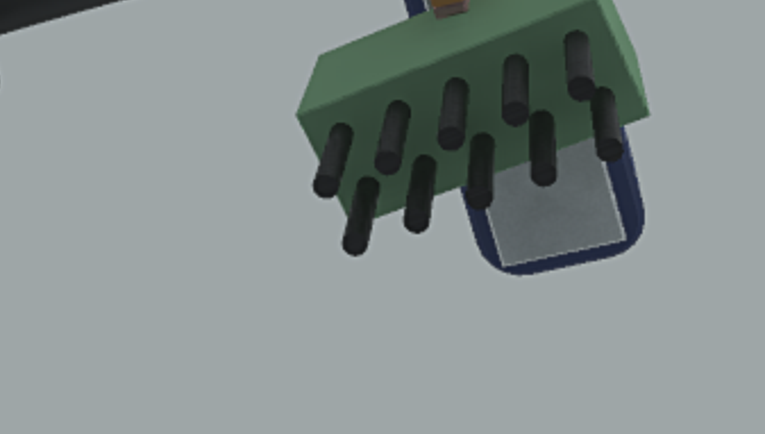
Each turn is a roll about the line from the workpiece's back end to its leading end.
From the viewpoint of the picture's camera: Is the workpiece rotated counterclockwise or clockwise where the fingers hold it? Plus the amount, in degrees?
Counterclockwise, 8°
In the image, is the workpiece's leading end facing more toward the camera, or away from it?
Toward
